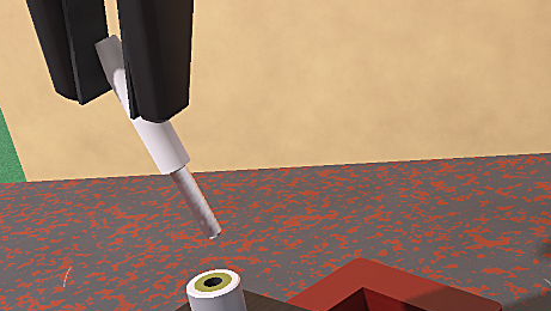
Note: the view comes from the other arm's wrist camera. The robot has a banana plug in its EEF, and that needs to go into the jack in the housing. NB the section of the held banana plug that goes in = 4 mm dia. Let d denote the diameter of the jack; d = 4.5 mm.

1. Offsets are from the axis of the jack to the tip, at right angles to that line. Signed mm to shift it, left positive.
2.9 mm
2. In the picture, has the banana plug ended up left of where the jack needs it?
No
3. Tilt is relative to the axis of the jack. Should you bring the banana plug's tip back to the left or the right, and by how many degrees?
The left, 15.5°
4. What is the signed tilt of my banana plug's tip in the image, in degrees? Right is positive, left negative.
15.5°
